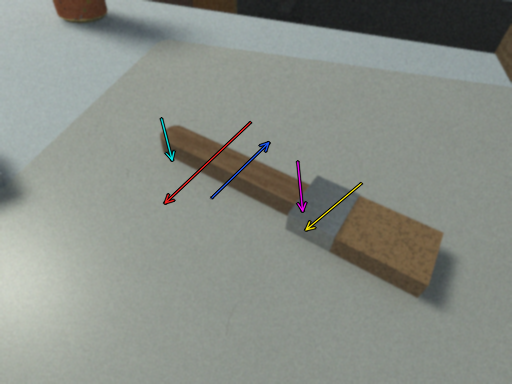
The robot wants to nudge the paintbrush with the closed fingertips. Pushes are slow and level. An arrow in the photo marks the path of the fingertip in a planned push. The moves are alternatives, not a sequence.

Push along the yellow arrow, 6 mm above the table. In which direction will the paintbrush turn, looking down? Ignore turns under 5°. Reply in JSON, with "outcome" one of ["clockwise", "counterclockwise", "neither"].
{"outcome": "clockwise"}

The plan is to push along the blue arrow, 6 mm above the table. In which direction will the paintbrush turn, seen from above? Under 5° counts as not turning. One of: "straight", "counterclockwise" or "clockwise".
clockwise
